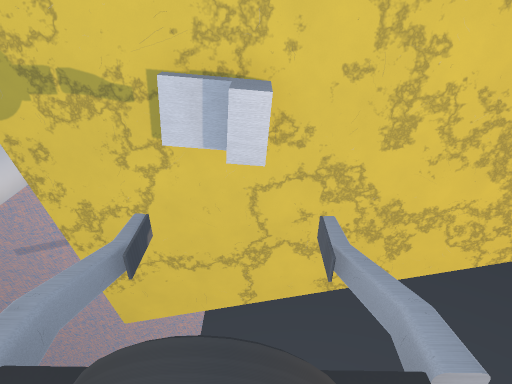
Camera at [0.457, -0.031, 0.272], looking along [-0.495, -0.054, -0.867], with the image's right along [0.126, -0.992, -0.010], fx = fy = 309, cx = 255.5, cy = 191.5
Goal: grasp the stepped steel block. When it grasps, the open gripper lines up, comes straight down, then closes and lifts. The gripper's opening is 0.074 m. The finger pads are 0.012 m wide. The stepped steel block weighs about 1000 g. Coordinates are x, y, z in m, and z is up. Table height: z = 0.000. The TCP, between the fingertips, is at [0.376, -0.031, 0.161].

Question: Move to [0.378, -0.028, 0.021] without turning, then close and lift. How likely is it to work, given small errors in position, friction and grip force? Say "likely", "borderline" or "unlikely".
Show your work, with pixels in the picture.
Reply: Open fingertips: [198, 123] and [287, 124]
Their height above the table: 0.021 m
Way in: clear.
The fingers overlap it by 0.022 m from their tips.
Width at the pads: 0.032 m
Once gripped, the pads press on it head-on.
Weight: about 1000 g
Center of mass: [227, 117], 0.018 m horizontally from the middle of where it's gripped
The pads can hold that.
Answer: likely
